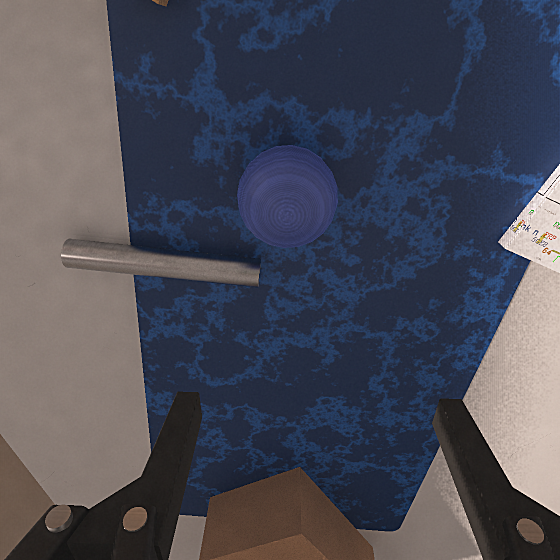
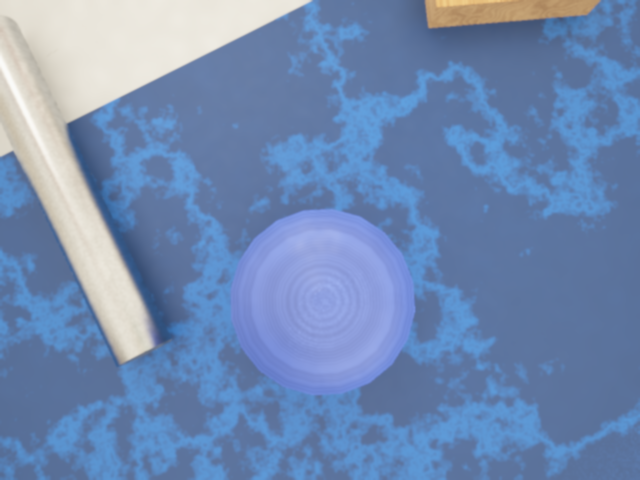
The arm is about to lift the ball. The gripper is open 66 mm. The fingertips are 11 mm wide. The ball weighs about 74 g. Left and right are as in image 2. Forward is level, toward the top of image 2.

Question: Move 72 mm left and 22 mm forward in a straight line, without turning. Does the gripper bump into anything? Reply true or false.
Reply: false
